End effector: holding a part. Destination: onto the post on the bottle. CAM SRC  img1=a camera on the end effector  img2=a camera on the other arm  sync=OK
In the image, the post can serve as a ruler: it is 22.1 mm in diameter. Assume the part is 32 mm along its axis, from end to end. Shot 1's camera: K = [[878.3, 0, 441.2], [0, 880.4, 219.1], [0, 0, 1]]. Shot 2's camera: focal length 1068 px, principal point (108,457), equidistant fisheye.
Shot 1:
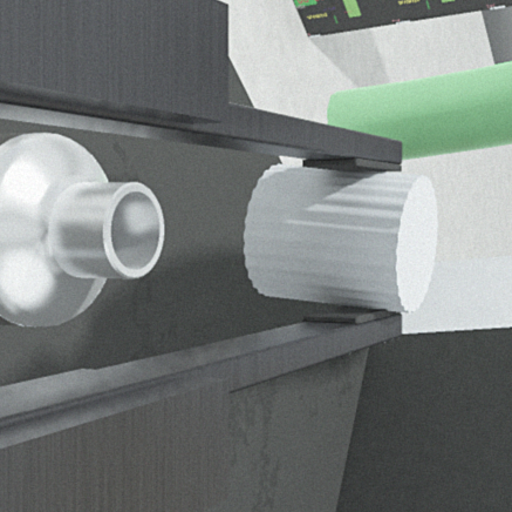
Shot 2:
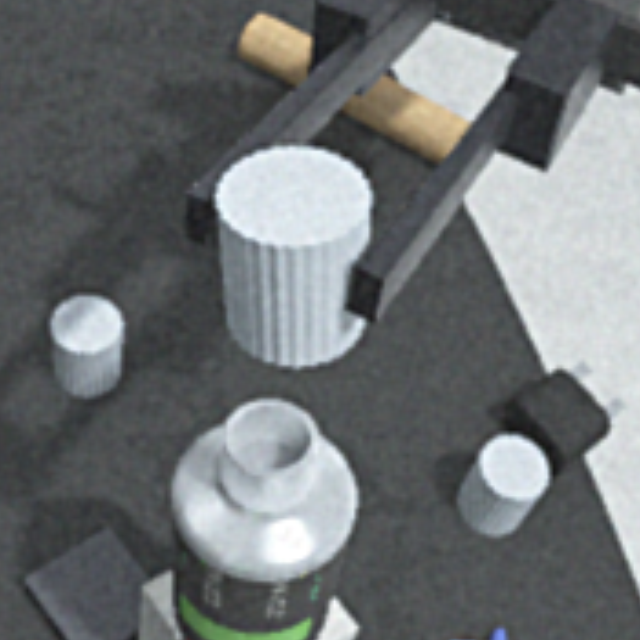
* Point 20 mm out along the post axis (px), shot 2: (277,381)
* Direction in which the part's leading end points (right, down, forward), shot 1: [-0.96, -0.09, 0.26]
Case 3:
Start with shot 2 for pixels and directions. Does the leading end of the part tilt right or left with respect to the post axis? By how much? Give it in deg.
Right, 5°
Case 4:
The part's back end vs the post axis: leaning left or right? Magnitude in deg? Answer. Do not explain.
Left, 5°
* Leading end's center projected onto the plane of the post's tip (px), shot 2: (282,425)
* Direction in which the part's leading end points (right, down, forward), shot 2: [0.14, 0.58, 0.80]
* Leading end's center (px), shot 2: (295,314)
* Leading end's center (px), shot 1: (275,230)
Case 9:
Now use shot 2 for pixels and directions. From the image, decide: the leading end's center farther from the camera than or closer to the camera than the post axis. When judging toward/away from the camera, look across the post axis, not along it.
Farther
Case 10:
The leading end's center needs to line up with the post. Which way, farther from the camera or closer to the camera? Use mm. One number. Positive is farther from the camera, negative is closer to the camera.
-3.7
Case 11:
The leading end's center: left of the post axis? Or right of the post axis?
Right
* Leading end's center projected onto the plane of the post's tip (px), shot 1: (124,228)
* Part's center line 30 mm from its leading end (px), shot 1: (410,243)
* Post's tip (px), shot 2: (271,437)
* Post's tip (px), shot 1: (136,230)
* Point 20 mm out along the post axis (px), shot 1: (213,231)
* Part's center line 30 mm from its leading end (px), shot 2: (293,201)
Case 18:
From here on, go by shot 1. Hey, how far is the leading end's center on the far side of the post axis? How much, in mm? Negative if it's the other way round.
-4.3
